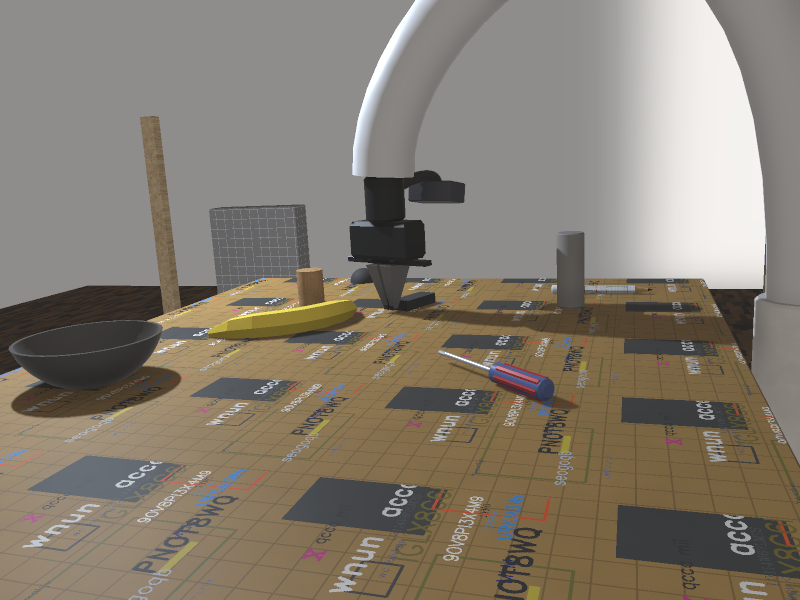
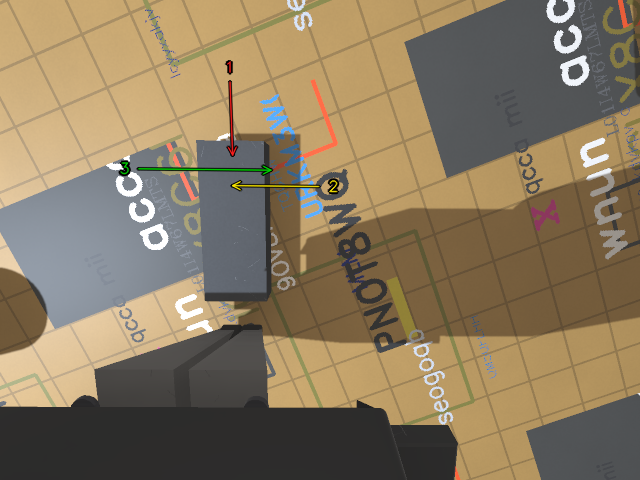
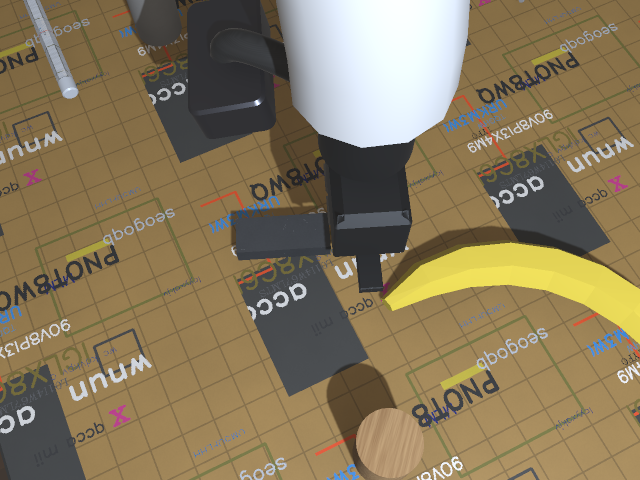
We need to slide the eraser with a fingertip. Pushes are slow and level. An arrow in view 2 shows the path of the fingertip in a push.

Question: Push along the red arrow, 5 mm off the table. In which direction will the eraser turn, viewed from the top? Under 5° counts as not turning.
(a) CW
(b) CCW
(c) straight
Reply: c
